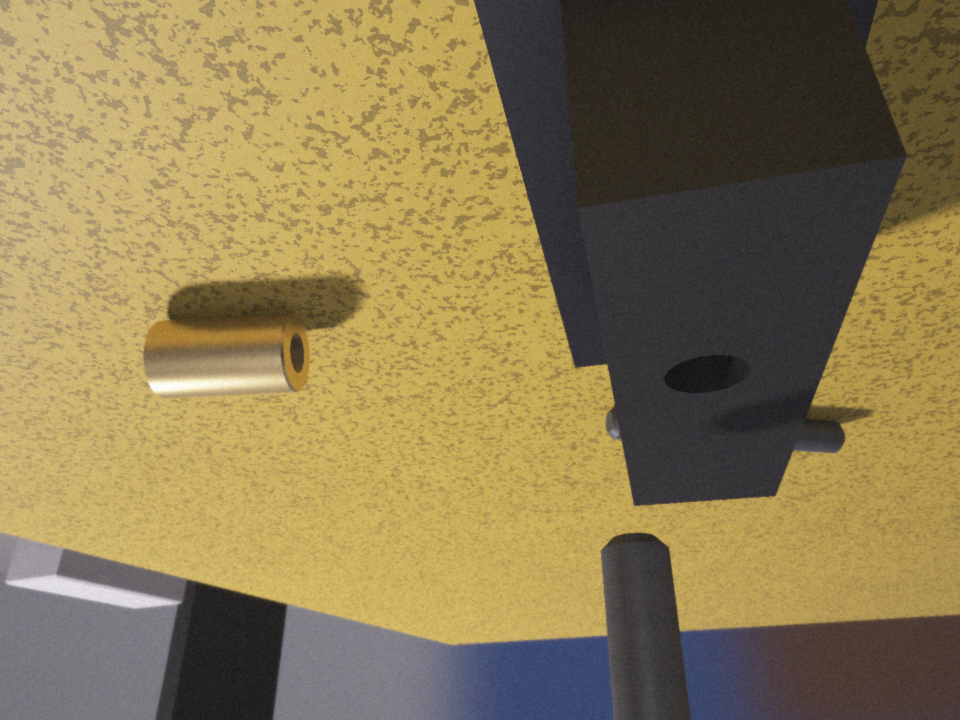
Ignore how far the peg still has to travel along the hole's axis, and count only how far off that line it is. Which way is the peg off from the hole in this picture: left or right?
left
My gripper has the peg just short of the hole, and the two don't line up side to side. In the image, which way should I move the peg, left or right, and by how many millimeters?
Right, 12 mm
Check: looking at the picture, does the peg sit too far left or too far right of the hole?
Too far left
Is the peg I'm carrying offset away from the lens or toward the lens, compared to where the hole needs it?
It's offset away from the lens.
